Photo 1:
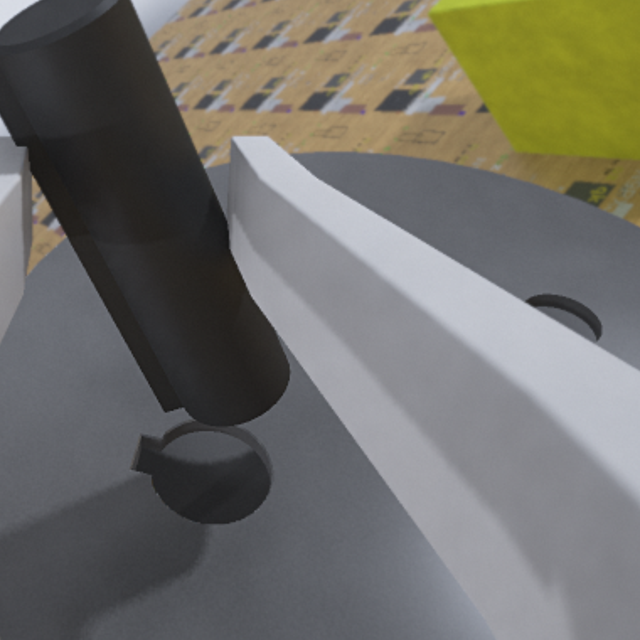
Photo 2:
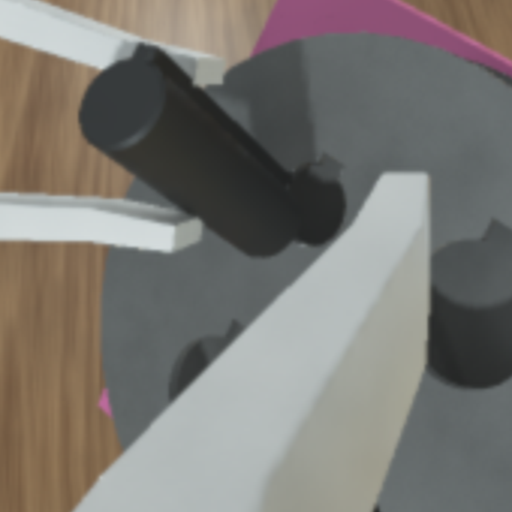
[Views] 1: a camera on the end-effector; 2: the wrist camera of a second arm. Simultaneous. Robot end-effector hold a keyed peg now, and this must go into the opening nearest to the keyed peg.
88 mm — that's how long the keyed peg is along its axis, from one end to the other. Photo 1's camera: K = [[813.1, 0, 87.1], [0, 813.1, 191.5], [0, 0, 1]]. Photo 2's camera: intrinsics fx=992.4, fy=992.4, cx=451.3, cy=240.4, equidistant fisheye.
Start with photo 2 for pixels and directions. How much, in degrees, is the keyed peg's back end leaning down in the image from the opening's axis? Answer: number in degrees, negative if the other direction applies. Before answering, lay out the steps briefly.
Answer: Tip at (266, 221)
50 mm back along its center line: (192, 161)
If it were straight, that would be at (156, 221)
The difference has a component of 60.0 px up in the image
At about 3.81 px/mm, that's 60.0 / 3.81 = 15.7 mm
Its back end leans asin(15.7 / 50) = 18° that way, so its tip points down in the image
So: -18
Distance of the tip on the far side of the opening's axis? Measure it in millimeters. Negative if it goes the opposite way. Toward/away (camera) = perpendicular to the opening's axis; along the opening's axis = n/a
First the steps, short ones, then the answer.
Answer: Photo 2: tip at (266, 221), opening at (309, 205)
Photo 1: tip at (235, 384), opening at (210, 468)
Let g be the gap along the axis, d the offset away from photo 2's camera, and s the offset downward in photo 2
s ≈ 5.5 mm
In photo 2 it looks 13.1 mm out along the axis: 0.55 g + 0.83 d - 0.01 s = 13.1
In photo 1 it looks 17.0 mm out along the axis: 0.56 g - 0.78 d + 0.29 s = 17.0
Solving: g = 25.8 mm, d = -1.2 mm
So: -1.2
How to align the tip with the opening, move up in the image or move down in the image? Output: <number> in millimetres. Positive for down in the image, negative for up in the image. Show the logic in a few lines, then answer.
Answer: Tip at (266, 221), opening at (309, 205)
Gap along the axis ≈ 25.8 mm
Pushed straight in, it lands at (312, 222)
Its miss has a component of 16.8 px down in the image
Scale that way ≈ 3.05 px/mm
Offset = 16.8 / 3.05 = 5.5 mm
So: -5.5
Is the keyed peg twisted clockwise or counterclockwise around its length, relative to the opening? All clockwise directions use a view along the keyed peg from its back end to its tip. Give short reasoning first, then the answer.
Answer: Across its tip, its midline runs from (251, 260) to (281, 184)
Matched to the opening, that would run from (241, 255) to (291, 188)
So it's rolled about 17° counterclockwise
So: counterclockwise
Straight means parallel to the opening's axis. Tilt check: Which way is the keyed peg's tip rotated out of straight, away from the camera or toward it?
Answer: The tip is rotated 11° away from the camera.
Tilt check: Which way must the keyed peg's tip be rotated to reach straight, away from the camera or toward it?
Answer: The tip must be rotated 11° toward the camera.
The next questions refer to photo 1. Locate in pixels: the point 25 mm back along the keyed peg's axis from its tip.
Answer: (193, 297)
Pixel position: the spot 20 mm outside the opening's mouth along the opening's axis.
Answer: (212, 412)
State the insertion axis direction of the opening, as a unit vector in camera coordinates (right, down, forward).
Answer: [0.07, 0.79, 0.60]
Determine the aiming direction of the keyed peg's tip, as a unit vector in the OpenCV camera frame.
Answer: [0.41, 0.79, 0.45]
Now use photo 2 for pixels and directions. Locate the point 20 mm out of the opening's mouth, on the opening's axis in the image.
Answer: (274, 204)
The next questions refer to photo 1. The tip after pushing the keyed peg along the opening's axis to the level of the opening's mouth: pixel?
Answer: (231, 458)
